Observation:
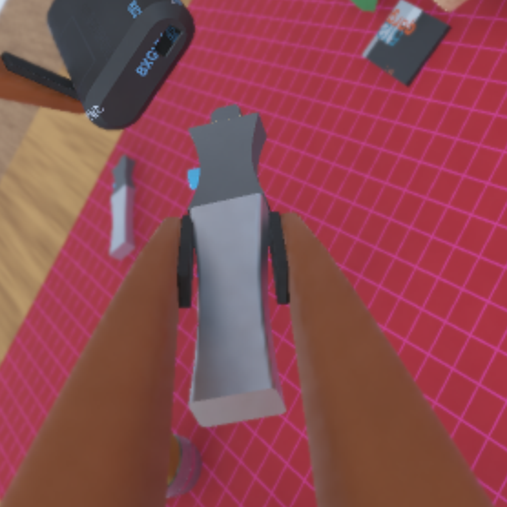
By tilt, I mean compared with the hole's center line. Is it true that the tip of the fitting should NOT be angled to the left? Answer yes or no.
no
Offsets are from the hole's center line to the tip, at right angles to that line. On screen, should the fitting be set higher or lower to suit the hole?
higher
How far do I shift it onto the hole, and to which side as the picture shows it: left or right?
5 mm to the left
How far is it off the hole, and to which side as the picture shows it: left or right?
5 mm to the right
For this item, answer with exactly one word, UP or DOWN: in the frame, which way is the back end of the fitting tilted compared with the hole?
DOWN
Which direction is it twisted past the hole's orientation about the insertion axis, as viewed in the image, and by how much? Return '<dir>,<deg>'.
clockwise,35
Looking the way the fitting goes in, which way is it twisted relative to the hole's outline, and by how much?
Clockwise, 35°
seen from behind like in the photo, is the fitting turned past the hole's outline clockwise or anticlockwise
clockwise
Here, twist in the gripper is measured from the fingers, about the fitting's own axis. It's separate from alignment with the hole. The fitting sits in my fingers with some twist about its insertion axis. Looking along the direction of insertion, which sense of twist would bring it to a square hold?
Clockwise
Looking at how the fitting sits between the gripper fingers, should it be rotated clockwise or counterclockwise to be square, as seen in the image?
Clockwise
